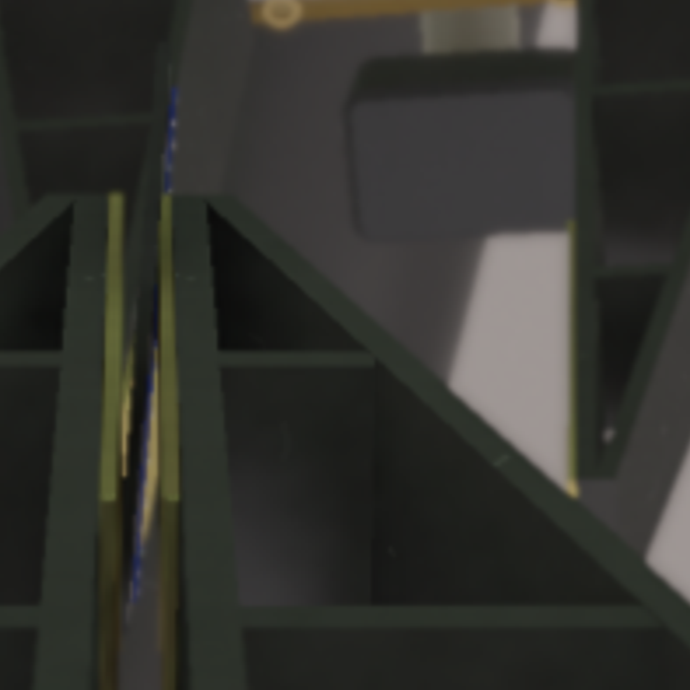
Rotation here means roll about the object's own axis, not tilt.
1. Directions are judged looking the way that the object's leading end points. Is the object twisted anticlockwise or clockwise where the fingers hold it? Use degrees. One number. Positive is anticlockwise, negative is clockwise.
-4

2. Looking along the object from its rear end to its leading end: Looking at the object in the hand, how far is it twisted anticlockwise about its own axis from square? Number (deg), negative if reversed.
-4

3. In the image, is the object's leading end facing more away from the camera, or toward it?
away
